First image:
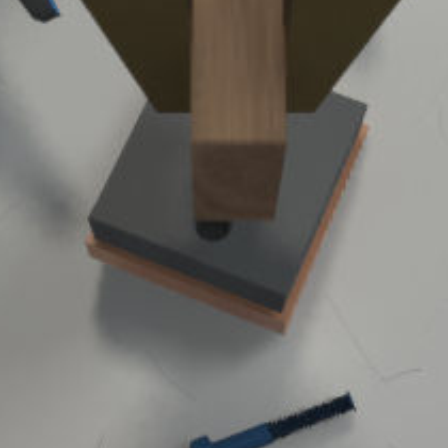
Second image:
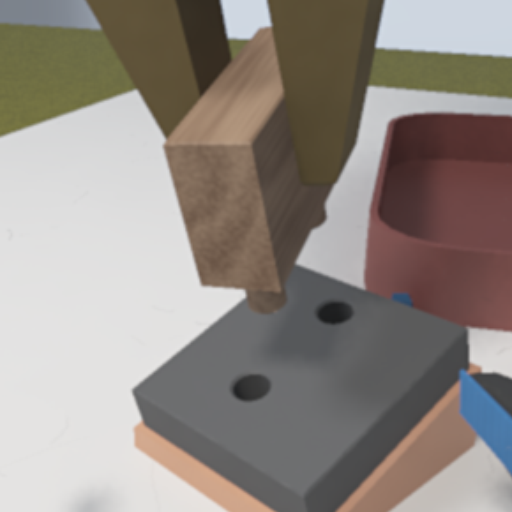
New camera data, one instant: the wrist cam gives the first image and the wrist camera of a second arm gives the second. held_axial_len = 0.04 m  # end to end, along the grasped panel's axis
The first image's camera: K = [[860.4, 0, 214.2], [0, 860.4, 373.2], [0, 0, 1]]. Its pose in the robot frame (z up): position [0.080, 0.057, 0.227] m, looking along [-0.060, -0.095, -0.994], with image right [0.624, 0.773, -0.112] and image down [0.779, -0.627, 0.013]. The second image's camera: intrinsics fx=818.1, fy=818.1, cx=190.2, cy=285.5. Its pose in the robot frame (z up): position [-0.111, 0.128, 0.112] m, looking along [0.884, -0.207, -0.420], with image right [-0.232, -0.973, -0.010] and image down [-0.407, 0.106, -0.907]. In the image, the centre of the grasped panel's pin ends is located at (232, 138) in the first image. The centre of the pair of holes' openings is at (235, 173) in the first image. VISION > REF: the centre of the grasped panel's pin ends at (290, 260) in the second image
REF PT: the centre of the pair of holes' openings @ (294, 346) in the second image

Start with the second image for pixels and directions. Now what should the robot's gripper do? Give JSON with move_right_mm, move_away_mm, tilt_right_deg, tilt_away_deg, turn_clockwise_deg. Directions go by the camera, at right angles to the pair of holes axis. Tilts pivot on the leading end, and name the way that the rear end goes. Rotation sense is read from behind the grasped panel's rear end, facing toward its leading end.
{"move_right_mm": -2.5, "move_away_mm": -2.4, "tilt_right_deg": 0, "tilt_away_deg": 0, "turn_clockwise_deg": 23}
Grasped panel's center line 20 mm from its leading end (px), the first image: (234, 83)
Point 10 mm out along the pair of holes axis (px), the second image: (287, 311)
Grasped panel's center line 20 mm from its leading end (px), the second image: (273, 175)
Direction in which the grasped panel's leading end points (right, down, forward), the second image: [0.22, 0.79, 0.58]
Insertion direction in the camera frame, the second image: [0.22, 0.78, 0.58]
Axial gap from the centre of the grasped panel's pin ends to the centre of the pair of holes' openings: 21 mm
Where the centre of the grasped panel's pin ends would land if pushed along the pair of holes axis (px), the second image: (304, 337)
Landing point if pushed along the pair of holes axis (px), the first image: (230, 185)
